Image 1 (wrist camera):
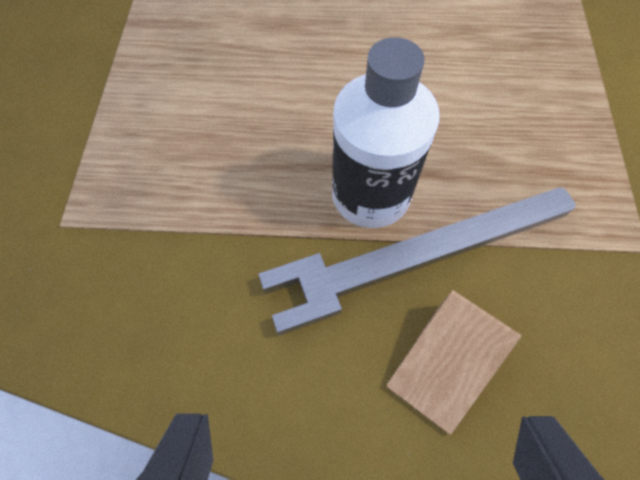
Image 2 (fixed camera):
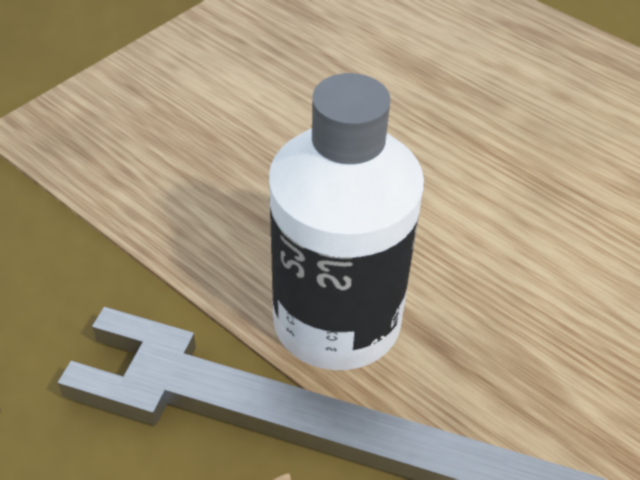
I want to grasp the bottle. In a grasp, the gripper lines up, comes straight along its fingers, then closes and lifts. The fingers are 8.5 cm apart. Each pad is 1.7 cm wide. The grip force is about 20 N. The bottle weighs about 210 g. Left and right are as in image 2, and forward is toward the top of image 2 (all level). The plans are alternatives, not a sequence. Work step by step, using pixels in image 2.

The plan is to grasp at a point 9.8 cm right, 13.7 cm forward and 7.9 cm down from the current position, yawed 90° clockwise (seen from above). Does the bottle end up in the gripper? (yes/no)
Open fingertips: (209, 224) and (340, 113)
Their height above the table: 8.0 cm
Way in: clear.
The fingers overlap it by 0.5 cm from their tips.
They meet a corner or a slope.
That's too steep for friction to hold.
Answer: no

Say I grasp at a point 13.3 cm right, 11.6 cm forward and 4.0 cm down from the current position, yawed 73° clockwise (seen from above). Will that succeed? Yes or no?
Open fingertips: (330, 208) and (407, 63)
Their height above the table: 12.0 cm
Way in: clear.
The fingers overlap it by 2.4 cm from their tips.
Width at the pads: 2.7 cm
Once gripped, the pads press on it head-on.
Weight: about 210 g
Center of mass: (342, 239)
The pads can hold that.
Answer: Yes

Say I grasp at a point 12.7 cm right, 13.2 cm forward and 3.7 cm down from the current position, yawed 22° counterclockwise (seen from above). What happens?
Open fingertips: (249, 73) and (468, 119)
Their height above the table: 12.3 cm
Way in: clear.
The fingers overlap it by 2.1 cm from their tips.
Width at the pads: 2.7 cm
Once gripped, the pads press on it head-on.
Weight: about 210 g
Center of mass: (342, 239)
The pads can hold that.
Answer: It's held firmly, and lifts cleanly.

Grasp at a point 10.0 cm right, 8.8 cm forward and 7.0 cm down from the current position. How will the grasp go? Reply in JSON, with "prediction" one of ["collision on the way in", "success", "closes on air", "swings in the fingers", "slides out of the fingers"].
Open fingertips: (196, 187) and (373, 298)
Their height above the table: 8.9 cm
Way in: clear.
Between the pads: nothing. They close 0.6 cm short of it.
Answer: {"prediction": "closes on air"}
